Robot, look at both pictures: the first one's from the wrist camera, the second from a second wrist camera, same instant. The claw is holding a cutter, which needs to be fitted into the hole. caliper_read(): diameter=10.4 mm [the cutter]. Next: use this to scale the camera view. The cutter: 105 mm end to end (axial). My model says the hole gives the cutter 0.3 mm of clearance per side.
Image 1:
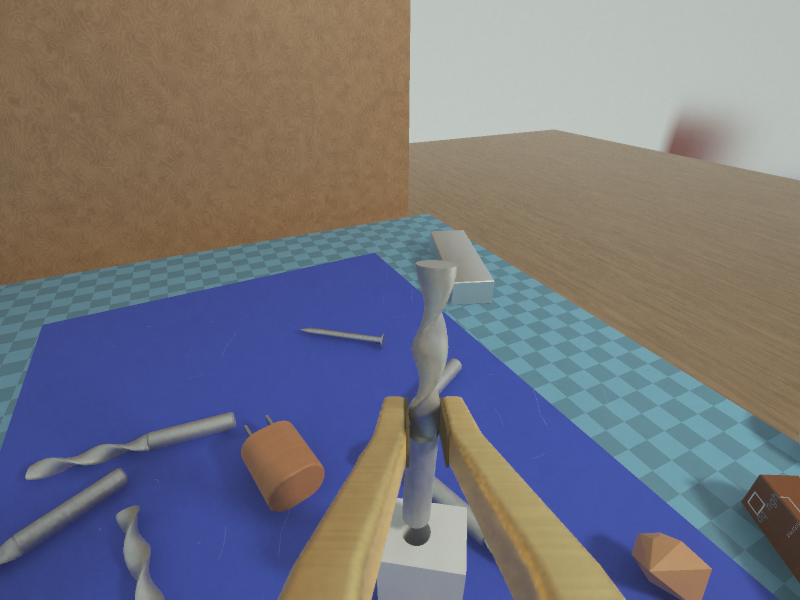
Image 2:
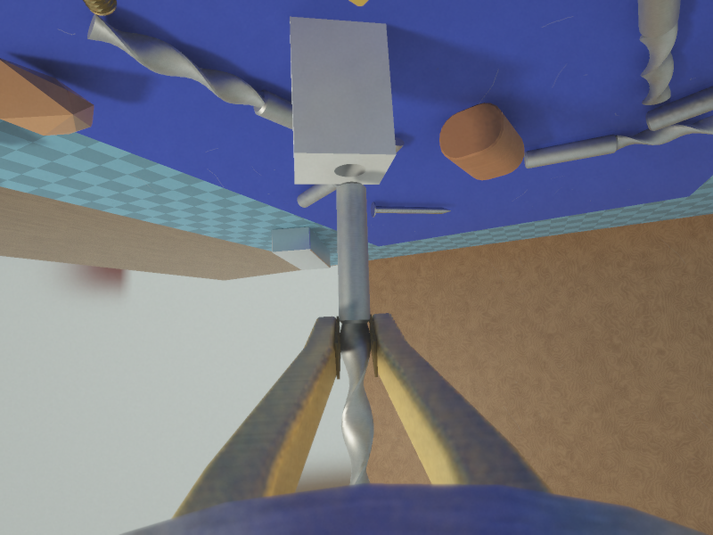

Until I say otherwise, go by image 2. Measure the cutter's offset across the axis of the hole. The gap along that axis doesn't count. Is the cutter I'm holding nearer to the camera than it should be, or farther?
It's farther than it should be.

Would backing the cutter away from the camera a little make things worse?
Yes

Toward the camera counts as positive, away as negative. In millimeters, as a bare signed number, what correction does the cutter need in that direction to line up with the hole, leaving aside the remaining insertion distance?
3

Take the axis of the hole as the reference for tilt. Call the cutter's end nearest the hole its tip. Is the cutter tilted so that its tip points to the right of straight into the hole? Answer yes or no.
yes
